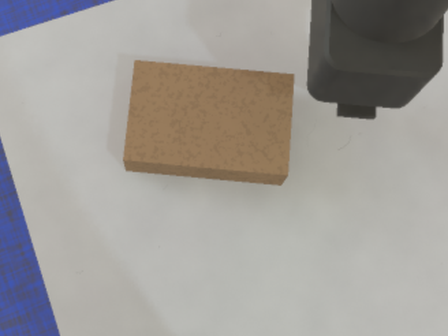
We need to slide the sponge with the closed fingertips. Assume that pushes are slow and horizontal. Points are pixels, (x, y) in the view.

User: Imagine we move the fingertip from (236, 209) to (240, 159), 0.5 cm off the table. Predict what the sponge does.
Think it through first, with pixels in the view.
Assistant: In the view, it goes mostly up.
The center of mass is at (208, 123). Projected to the push's height, it's at (207, 127).
The push's line passes right of the center of mass.
Pushing up, right of the center of mass, turns it counterclockwise.
Answer: It slides, and turns counterclockwise by about 15° (seen from above).
